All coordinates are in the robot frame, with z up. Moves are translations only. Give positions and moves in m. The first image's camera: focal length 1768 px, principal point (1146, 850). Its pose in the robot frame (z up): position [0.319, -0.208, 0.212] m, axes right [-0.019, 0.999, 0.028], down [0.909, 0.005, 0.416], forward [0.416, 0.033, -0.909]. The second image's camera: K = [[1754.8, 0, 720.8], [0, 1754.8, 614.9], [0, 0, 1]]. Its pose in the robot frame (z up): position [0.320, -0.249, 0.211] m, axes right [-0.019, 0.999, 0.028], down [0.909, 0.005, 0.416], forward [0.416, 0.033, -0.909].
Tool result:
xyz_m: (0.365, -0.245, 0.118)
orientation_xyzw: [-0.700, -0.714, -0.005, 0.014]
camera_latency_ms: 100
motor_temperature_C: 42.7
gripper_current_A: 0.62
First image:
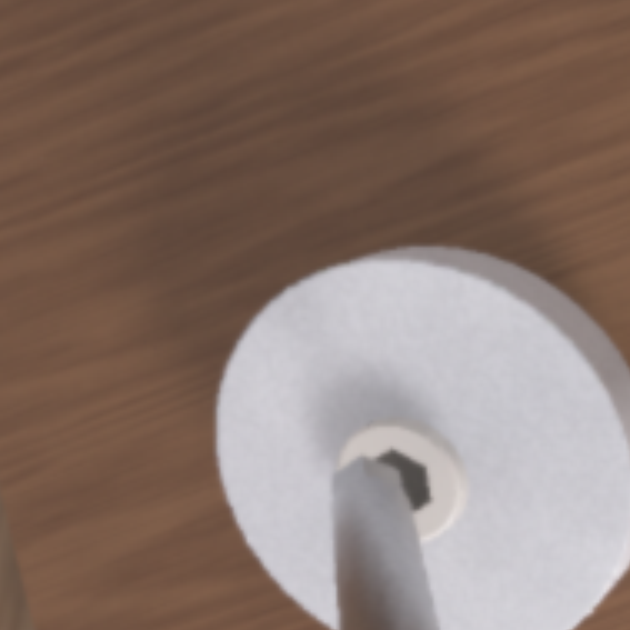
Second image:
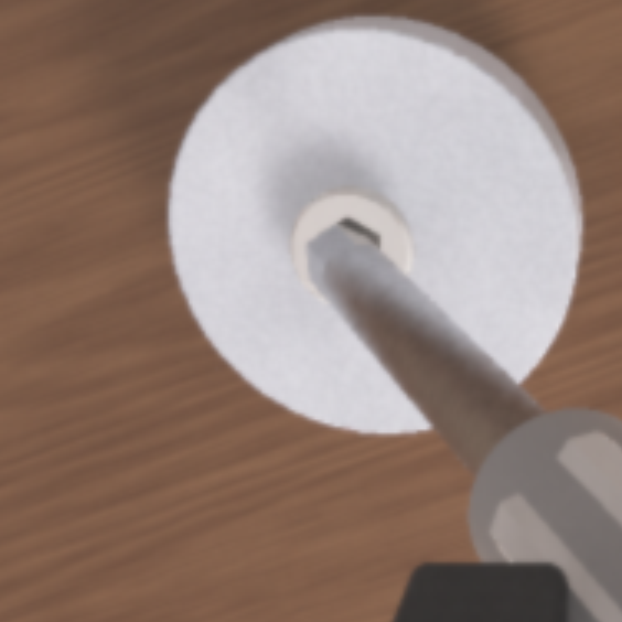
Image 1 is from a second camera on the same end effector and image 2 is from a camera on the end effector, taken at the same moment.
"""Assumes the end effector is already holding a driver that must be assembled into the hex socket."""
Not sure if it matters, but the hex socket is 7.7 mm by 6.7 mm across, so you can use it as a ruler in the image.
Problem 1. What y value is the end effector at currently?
-0.245
